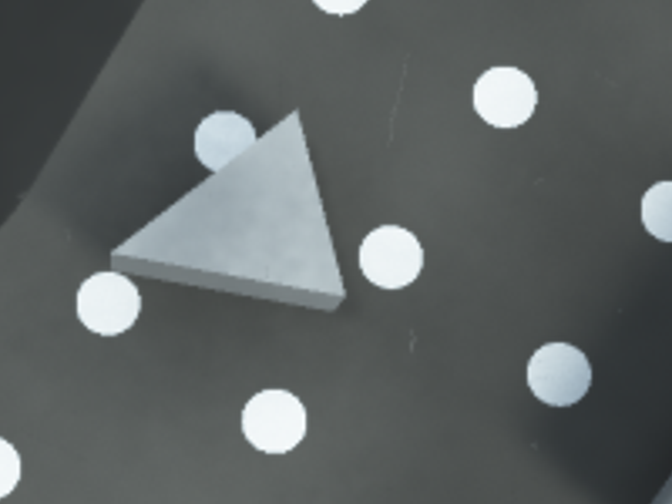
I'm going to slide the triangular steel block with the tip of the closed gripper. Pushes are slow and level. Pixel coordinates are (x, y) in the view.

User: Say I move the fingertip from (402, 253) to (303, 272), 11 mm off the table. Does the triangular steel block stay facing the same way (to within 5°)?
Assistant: No.
